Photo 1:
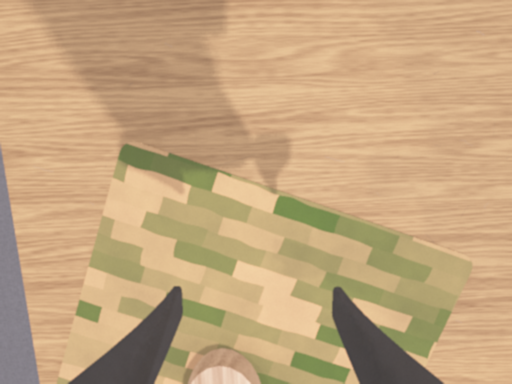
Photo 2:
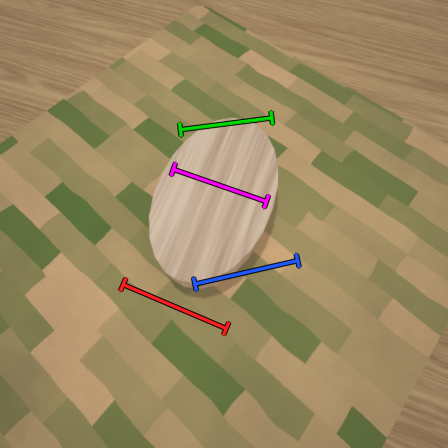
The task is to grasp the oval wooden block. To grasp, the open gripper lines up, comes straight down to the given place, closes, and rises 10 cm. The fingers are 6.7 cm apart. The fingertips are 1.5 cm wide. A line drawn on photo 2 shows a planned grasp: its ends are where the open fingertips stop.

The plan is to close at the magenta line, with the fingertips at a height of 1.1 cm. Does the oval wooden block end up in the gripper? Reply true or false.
false
